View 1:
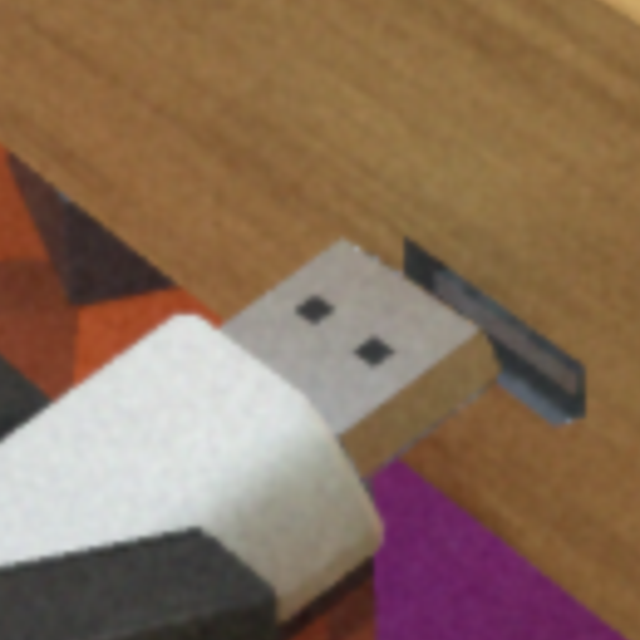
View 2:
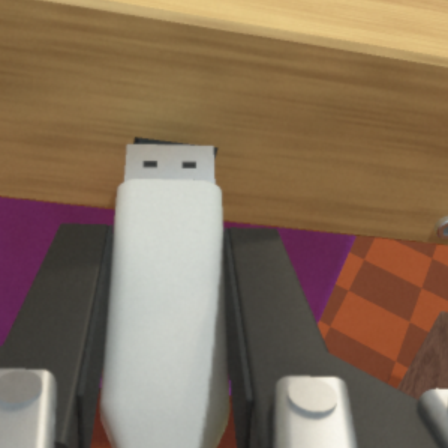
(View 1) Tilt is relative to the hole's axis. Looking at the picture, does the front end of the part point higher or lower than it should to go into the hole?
higher
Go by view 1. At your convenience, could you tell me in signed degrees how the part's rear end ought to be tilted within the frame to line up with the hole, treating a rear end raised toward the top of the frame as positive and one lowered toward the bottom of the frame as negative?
+11°
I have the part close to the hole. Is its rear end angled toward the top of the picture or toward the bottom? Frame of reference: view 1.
Bottom
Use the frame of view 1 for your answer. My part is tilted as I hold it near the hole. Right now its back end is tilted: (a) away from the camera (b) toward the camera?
a
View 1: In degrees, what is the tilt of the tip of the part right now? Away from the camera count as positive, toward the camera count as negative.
-16°
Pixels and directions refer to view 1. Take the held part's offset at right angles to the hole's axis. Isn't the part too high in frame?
Yes
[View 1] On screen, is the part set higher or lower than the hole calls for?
higher
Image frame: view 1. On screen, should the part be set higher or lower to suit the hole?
lower
